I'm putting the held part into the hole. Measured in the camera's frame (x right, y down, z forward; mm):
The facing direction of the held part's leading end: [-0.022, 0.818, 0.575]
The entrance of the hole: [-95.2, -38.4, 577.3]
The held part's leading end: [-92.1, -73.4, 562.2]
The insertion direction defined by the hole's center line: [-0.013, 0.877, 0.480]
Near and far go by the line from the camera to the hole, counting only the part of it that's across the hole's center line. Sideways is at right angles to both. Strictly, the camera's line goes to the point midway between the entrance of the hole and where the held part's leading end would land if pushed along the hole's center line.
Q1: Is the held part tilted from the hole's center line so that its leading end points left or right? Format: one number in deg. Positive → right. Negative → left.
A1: 1
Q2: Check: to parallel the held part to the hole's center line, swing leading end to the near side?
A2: Yes
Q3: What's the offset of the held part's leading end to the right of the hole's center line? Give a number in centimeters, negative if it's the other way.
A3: 0.32
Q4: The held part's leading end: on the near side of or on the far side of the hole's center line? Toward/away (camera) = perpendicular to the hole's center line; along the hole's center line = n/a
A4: Far side
